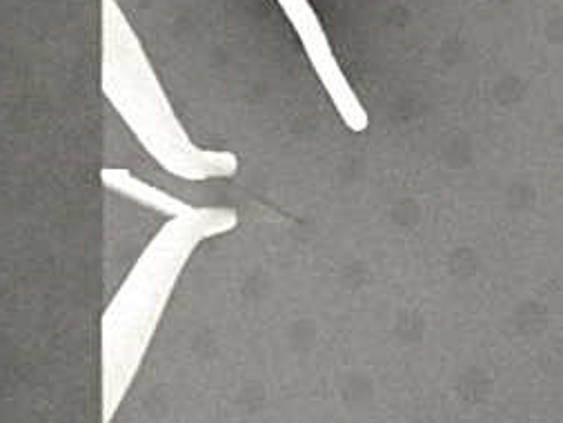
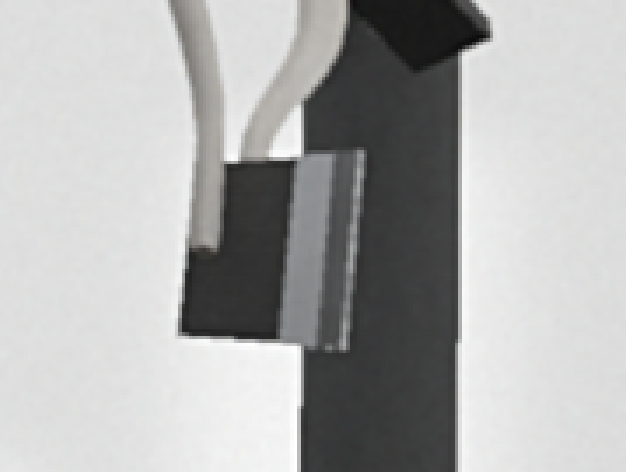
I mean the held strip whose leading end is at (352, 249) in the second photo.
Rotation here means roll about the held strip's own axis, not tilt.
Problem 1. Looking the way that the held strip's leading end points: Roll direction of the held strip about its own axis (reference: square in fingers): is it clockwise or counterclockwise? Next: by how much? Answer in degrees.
20° clockwise
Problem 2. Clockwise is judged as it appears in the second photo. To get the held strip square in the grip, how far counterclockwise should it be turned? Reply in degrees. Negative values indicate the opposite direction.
-20
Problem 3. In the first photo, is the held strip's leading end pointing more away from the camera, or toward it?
away
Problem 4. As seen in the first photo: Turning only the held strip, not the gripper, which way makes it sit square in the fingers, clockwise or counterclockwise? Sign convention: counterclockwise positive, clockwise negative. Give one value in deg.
20
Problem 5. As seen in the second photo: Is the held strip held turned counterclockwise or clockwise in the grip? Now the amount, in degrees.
20° counterclockwise
